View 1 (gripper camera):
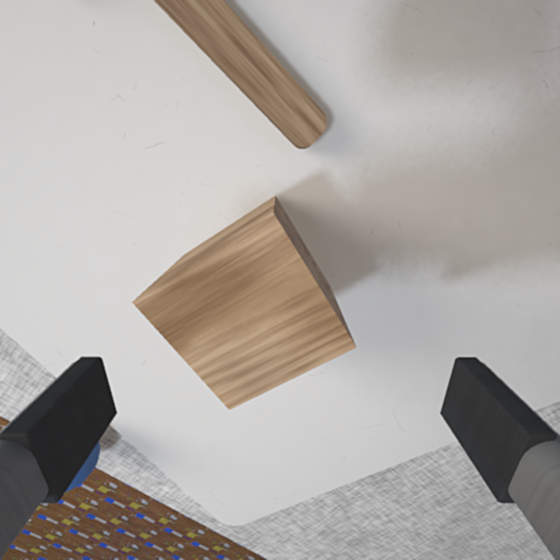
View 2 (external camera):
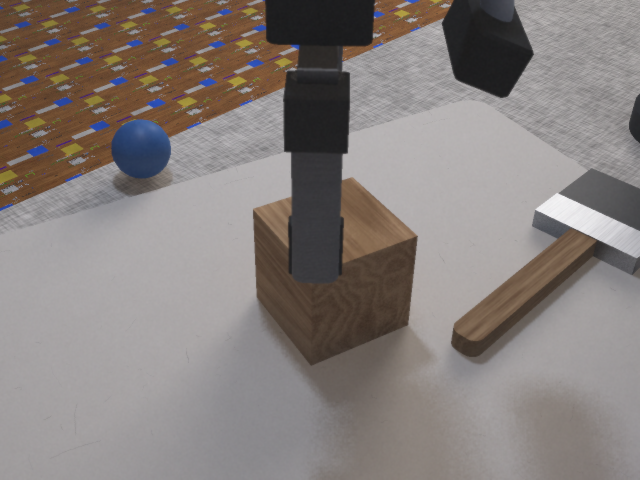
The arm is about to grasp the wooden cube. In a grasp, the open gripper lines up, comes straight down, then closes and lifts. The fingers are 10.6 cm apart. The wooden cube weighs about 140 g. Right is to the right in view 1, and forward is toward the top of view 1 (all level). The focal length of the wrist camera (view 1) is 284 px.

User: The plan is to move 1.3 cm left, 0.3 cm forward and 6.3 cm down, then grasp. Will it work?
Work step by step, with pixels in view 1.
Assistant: Open fingertips: (151, 293) and (355, 294)
Their height above the table: 2.3 cm
Way in: clear.
The fingers overlap it by 3.9 cm from their tips.
Width at the pads: 8.2 cm
Once gripped, the pads press on it about 10° from head-on.
Weight: about 140 g
Center of mass: (254, 292), 0.6 cm horizontally from the middle of where it's gripped
The pads can hold that.
Answer: Yes.

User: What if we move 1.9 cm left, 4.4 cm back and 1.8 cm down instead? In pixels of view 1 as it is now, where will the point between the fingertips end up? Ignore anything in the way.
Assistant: (234, 436)

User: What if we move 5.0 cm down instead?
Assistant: (279, 311)

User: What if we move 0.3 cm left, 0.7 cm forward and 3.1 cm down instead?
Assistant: (271, 317)

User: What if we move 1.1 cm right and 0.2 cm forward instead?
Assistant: (315, 380)

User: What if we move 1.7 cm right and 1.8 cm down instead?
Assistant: (323, 351)

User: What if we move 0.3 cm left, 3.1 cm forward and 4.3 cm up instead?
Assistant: (259, 431)

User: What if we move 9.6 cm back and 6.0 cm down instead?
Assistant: (279, 437)

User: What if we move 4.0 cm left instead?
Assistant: (152, 386)
